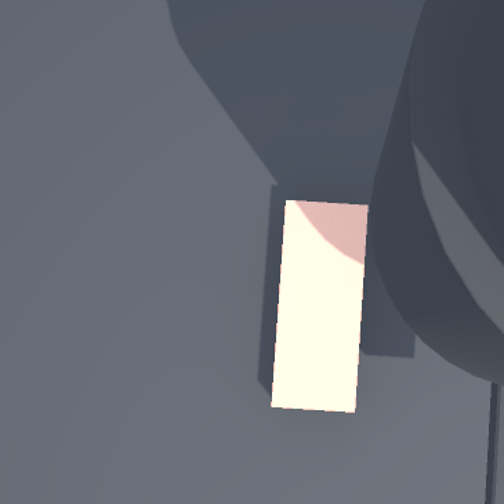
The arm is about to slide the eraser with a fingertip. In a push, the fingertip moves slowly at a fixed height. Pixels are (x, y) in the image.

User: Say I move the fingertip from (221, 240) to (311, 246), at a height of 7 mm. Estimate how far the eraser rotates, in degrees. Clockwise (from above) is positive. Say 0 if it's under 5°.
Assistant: 20
